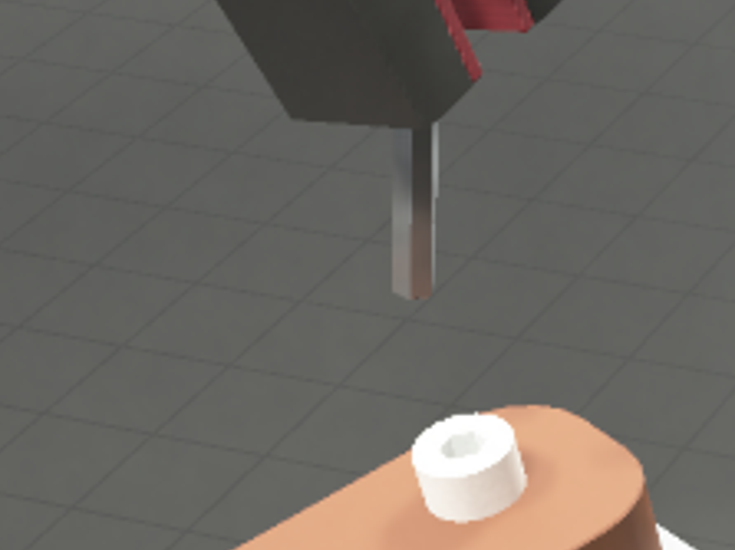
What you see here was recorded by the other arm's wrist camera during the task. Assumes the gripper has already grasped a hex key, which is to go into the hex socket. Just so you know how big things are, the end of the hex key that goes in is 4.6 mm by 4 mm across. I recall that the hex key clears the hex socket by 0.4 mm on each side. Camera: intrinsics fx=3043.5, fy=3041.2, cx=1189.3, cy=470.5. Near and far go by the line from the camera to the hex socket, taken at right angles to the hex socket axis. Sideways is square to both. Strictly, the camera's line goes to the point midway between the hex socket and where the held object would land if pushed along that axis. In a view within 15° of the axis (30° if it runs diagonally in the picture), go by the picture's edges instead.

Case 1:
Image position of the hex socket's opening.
[461, 442]
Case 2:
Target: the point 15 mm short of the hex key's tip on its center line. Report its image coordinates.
[414, 167]
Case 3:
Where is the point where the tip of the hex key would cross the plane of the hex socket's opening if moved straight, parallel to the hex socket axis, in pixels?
[460, 441]
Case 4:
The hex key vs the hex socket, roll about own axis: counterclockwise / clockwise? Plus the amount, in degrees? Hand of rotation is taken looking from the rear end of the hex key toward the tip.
Hard to tell from this view: probably between 5° counterclockwise and 37° counterclockwise. I'd look again from closer, or from another side.
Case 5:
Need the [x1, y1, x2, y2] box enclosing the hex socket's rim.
[437, 428, 485, 457]
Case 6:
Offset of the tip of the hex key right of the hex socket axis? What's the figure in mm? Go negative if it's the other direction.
-0.1
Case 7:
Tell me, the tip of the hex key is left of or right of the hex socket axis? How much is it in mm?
left, 0.1 mm
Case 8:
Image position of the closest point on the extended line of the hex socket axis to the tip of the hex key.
[415, 290]
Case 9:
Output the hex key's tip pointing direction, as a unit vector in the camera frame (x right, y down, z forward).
[-0.16, 0.79, 0.60]
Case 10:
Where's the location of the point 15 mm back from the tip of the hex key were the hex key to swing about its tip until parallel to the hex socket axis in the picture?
[376, 168]
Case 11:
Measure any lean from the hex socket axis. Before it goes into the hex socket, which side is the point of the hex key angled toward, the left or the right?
It's angled toward the left.
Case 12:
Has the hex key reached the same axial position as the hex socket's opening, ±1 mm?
no
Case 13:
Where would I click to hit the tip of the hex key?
[413, 289]
